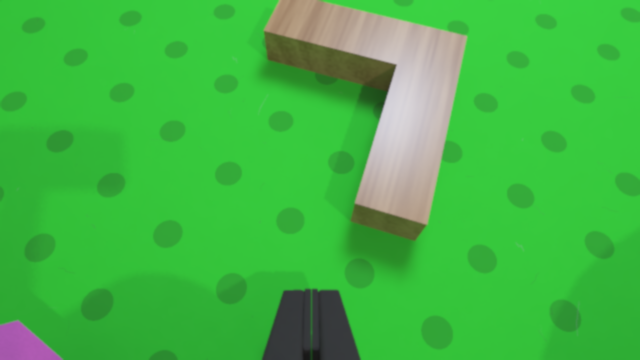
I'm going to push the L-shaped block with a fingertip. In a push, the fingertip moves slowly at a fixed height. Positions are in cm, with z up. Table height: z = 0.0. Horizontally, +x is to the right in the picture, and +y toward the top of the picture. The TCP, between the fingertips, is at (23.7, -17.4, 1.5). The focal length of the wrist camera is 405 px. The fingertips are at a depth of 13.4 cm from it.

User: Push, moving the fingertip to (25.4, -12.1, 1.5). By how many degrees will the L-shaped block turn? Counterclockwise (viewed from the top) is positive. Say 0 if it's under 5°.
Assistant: 0

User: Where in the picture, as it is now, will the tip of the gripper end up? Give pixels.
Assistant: (355, 166)

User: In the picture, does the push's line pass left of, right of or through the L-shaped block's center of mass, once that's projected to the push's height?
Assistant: Through it

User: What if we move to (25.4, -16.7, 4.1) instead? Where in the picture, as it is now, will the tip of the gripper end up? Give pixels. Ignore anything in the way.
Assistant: (371, 265)

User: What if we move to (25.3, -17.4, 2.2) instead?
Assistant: (360, 303)

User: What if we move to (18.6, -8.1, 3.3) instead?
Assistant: (182, 50)
